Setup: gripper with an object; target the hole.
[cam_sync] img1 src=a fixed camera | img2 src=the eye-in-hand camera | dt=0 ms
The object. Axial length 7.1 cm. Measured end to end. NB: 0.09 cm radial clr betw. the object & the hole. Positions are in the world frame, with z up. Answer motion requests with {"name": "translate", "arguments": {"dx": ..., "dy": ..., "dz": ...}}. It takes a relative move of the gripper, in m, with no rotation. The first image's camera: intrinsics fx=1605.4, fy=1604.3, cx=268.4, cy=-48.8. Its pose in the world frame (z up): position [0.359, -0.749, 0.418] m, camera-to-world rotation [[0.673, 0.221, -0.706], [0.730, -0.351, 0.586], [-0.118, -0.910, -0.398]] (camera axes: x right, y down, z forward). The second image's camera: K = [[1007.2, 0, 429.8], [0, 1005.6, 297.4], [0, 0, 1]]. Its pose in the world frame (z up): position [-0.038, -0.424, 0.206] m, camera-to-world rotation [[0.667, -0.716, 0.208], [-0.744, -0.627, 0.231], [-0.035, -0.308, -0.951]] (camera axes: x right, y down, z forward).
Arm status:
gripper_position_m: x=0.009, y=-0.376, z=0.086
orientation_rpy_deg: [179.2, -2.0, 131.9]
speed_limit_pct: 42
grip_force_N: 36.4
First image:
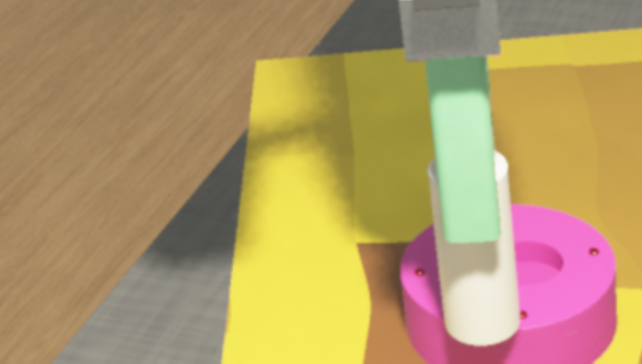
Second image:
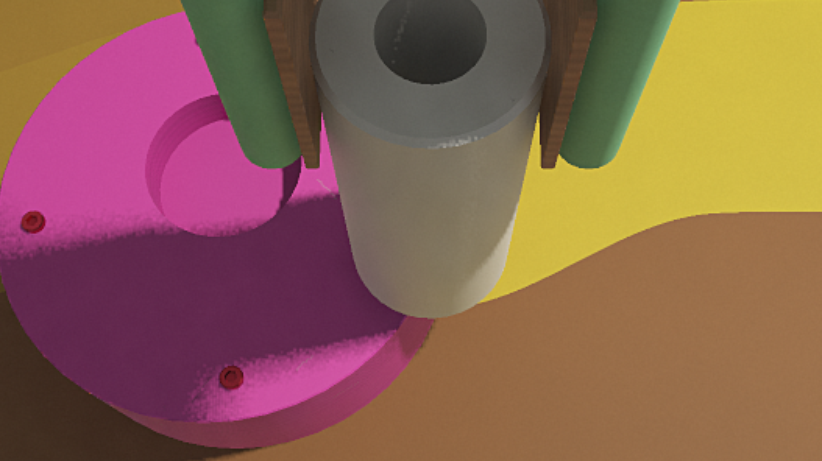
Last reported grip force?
36.4 N
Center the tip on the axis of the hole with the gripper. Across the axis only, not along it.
{"name": "translate", "arguments": {"dx": -0.013, "dy": 0.042, "dz": 0.000}}
